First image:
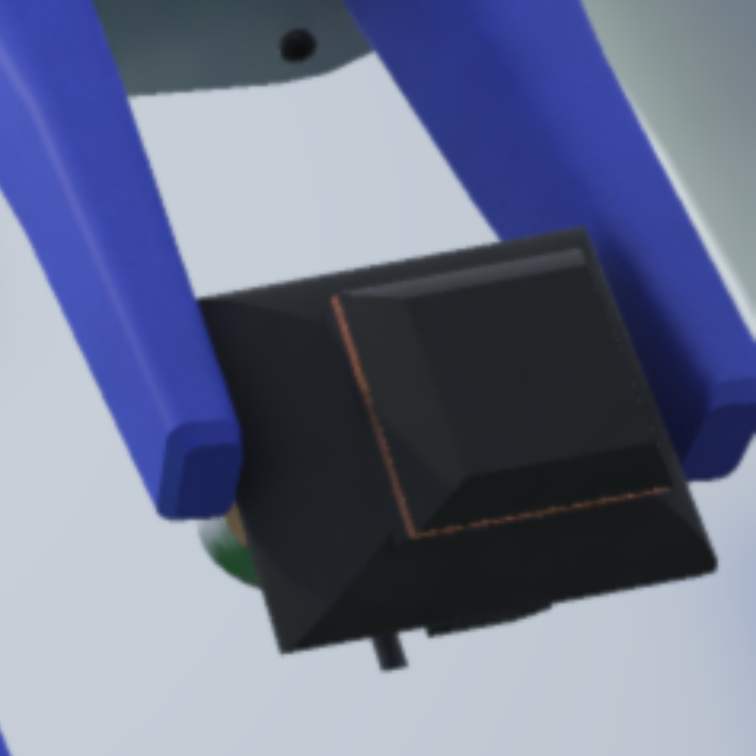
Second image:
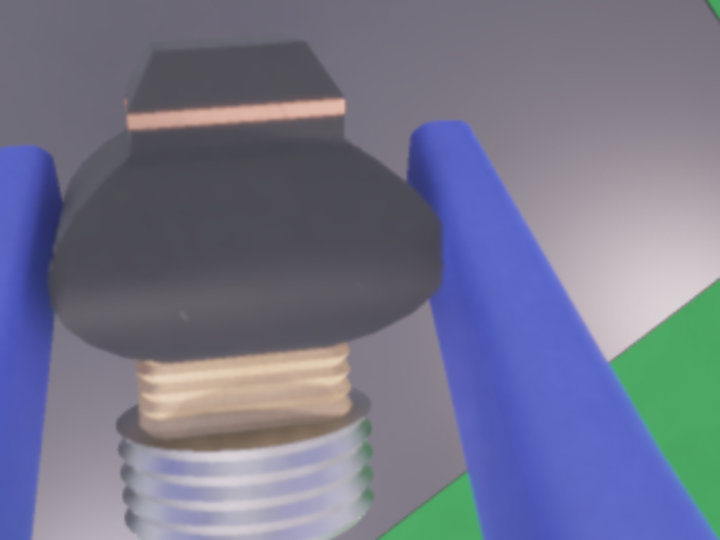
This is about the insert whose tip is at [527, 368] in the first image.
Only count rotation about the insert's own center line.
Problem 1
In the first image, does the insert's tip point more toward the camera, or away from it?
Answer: Toward

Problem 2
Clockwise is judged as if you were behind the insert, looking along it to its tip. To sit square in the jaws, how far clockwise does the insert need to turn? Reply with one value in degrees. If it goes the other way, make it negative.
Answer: -6.2
